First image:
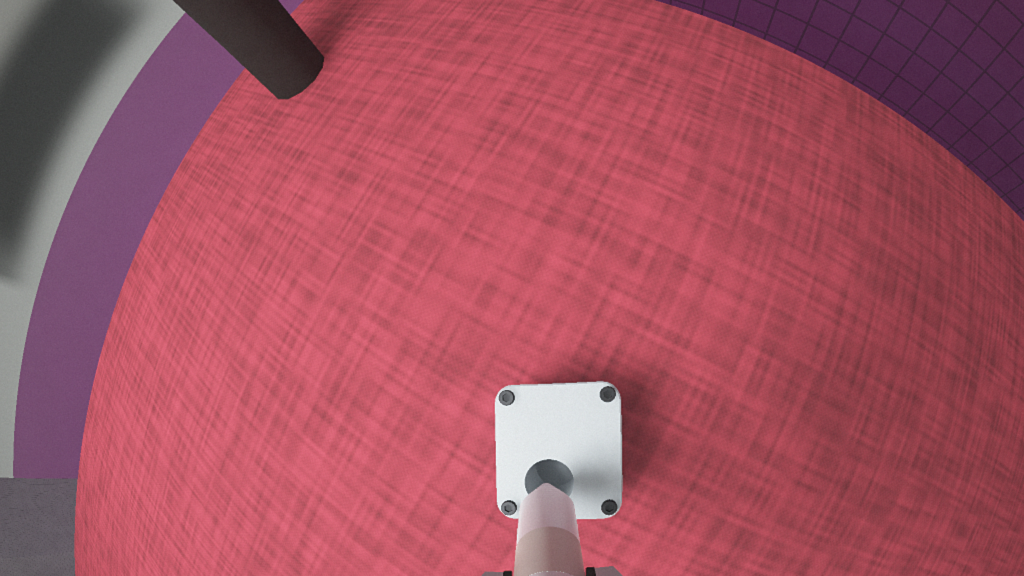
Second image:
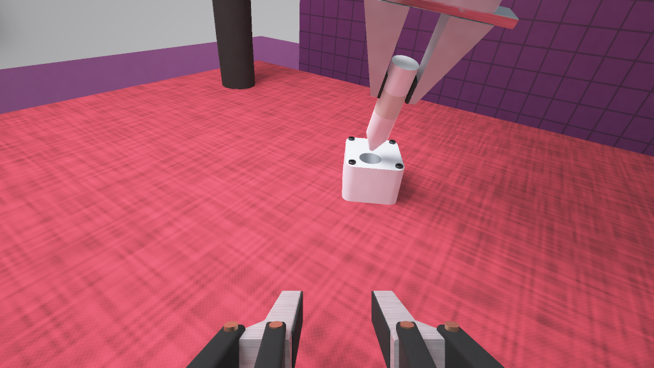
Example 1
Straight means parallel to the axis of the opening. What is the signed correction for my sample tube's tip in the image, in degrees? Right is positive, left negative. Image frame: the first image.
7°
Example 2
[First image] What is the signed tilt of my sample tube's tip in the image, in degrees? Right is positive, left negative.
-7°
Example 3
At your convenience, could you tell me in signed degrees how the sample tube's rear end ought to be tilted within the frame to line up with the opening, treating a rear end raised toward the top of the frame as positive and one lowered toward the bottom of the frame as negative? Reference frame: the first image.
+15°
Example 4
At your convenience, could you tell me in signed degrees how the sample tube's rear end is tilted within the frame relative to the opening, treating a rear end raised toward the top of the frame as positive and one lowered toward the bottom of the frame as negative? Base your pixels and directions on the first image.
-15°
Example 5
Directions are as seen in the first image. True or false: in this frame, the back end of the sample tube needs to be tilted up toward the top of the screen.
True
